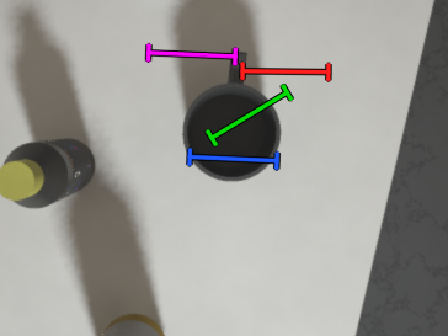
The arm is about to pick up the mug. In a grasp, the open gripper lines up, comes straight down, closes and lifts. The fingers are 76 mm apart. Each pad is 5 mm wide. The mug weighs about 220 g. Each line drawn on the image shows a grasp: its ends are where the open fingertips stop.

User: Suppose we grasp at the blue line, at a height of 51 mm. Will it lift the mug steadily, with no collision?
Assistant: No
